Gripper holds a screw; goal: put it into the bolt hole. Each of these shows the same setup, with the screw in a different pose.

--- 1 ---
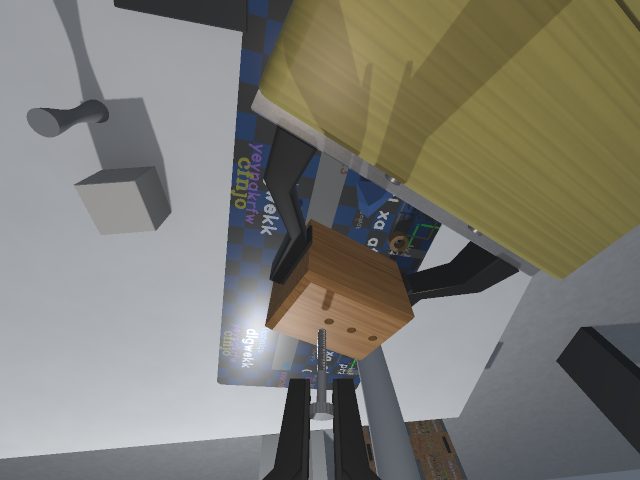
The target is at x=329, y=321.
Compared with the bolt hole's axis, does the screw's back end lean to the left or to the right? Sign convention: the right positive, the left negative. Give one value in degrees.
-1
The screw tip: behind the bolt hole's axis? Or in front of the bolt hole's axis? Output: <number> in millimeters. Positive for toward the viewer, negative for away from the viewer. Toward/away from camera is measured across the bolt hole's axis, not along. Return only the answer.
1
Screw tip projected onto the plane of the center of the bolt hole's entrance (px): x=321, y=319

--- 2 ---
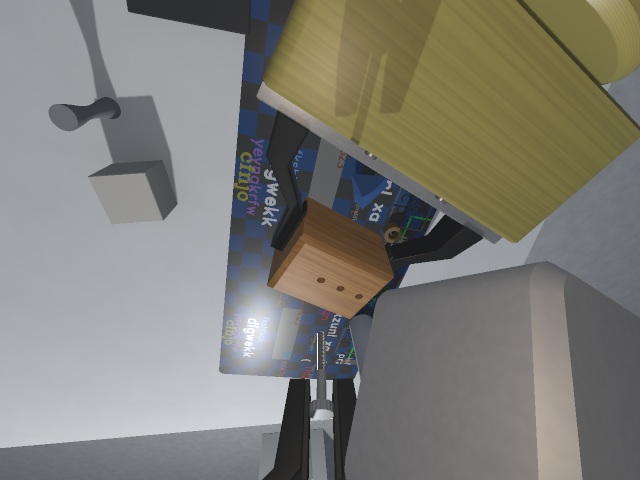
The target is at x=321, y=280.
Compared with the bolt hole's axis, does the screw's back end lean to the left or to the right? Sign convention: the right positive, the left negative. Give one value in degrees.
0
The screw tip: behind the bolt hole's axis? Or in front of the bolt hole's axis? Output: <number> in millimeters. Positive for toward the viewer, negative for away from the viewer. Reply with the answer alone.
0
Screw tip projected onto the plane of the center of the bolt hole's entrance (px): x=321, y=280

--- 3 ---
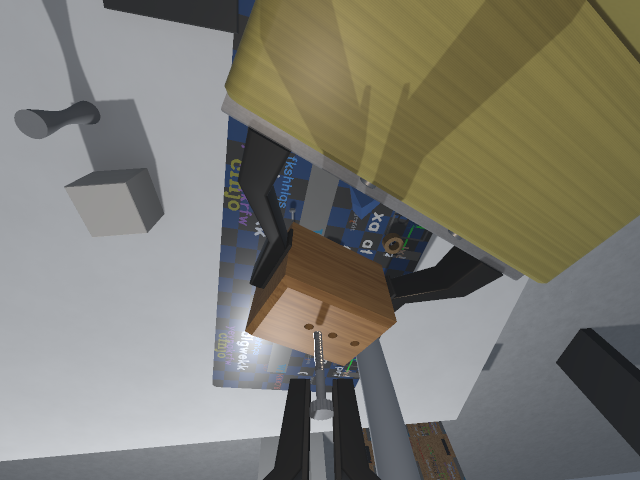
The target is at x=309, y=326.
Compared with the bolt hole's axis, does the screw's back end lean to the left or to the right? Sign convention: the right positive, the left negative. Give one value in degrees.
3
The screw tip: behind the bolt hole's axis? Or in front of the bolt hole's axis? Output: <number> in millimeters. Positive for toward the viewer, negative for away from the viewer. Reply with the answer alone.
-1
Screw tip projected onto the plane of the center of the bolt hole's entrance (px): x=317, y=328

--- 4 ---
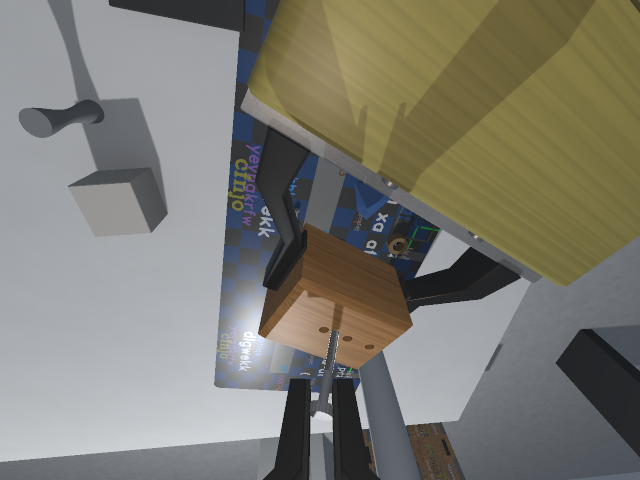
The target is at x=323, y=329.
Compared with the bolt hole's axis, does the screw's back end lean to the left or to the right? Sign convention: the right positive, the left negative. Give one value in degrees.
-12
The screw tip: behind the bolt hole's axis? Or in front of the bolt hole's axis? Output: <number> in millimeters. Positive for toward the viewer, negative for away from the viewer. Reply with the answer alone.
0
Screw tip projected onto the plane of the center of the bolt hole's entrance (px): x=335, y=330

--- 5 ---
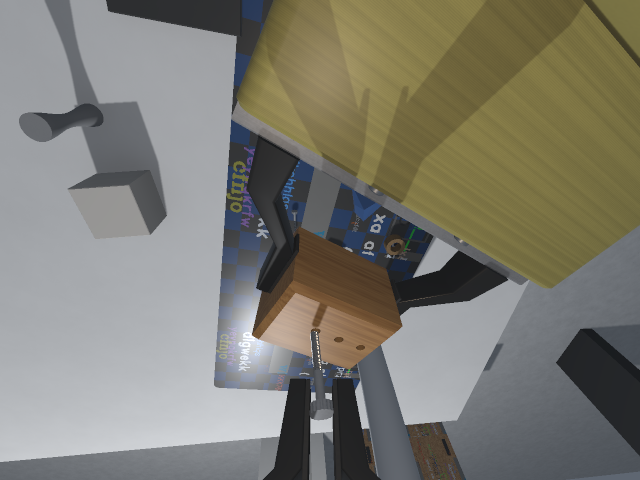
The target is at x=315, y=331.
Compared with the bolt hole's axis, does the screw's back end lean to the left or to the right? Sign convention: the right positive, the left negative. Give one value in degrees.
6
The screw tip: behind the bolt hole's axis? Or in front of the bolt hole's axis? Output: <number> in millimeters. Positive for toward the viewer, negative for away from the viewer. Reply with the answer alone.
1
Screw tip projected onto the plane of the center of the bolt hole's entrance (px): x=314, y=329

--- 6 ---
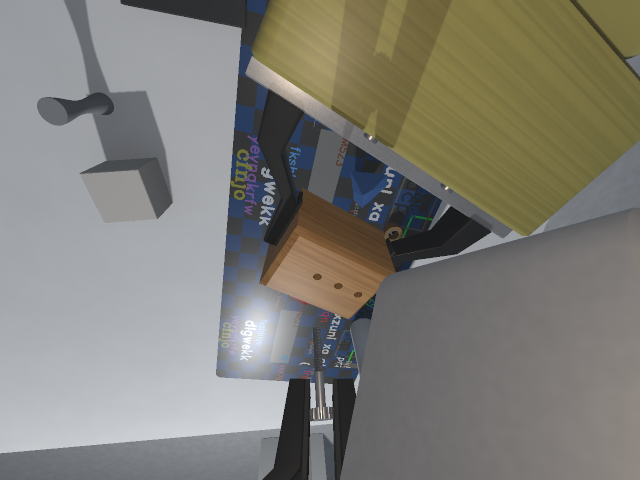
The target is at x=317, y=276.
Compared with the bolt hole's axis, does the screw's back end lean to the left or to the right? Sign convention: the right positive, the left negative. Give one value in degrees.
4
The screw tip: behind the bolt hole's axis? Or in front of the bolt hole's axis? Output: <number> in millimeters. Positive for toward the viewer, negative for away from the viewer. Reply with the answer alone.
-2
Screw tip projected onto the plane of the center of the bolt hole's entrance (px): x=316, y=281
